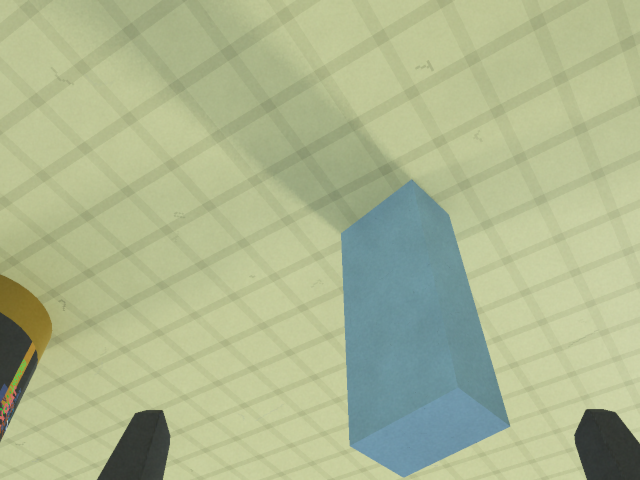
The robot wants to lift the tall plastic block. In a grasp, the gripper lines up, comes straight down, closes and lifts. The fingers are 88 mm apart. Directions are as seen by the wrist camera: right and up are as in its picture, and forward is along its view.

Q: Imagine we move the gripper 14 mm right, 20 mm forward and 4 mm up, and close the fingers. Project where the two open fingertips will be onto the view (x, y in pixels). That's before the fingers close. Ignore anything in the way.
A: (243, 383) and (599, 382)

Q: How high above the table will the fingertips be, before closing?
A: 66 mm

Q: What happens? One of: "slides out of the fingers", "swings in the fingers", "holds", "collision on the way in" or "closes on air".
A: holds

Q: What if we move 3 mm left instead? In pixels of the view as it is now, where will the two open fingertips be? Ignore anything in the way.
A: (151, 423) and (564, 422)
